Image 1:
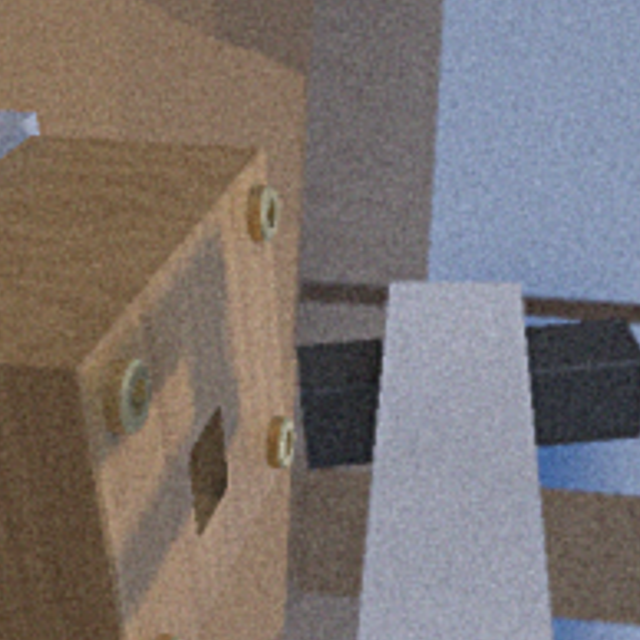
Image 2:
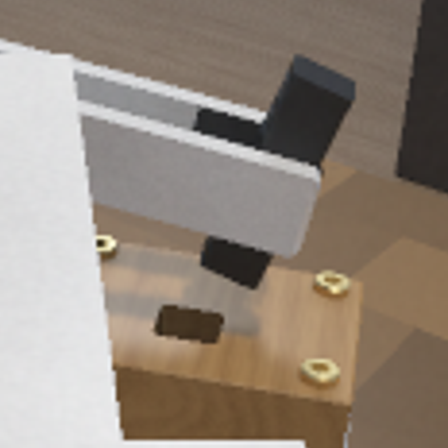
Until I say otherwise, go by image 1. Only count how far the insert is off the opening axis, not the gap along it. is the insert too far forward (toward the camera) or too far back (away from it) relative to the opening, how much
too far back, 1.1 mm

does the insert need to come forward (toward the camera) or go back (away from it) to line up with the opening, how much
forward, 1.1 mm

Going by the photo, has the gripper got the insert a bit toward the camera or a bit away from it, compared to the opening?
A bit away from the camera, 1.1 mm.

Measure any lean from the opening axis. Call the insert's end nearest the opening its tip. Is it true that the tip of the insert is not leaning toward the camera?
No

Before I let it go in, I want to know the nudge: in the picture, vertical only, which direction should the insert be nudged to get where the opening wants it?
Down

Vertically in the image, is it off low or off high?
High

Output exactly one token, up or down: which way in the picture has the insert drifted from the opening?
up

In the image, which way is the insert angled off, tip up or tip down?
Tip down
